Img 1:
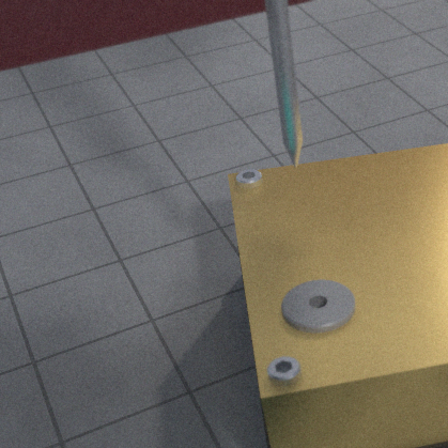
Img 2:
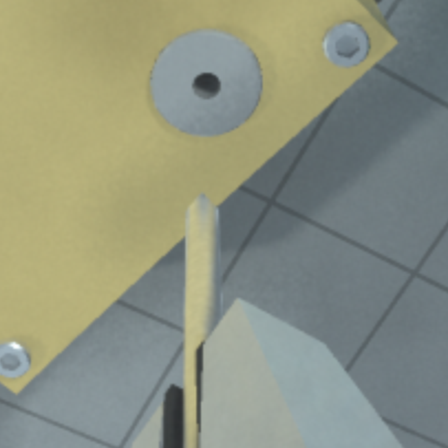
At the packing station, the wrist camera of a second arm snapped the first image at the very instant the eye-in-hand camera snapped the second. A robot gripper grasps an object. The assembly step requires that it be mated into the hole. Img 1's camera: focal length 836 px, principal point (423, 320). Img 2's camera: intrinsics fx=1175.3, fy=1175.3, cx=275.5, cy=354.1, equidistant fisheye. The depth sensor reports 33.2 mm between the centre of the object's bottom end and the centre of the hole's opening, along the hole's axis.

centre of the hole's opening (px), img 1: (318, 301)
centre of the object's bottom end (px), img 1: (295, 166)
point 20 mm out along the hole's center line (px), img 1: (308, 227)
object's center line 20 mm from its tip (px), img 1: (284, 70)
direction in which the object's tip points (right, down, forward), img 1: [0.00, 0.75, 0.67]
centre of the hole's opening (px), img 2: (206, 85)
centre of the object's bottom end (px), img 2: (202, 195)
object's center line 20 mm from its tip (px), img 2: (203, 273)
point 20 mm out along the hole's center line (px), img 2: (209, 136)
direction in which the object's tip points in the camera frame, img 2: [-0.06, -0.53, 0.85]
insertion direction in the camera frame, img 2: [-0.07, -0.53, 0.84]
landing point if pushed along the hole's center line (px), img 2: (199, 100)
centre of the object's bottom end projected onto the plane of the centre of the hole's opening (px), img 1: (312, 295)
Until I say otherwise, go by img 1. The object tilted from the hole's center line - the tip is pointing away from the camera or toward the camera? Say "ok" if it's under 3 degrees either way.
ok
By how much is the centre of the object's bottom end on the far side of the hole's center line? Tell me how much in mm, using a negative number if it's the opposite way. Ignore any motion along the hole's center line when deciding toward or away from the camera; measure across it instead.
2.3
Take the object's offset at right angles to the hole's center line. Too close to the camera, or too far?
Too far.
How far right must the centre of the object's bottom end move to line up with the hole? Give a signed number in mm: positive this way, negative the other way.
1.0
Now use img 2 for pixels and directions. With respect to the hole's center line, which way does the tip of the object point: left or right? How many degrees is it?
1 degree right
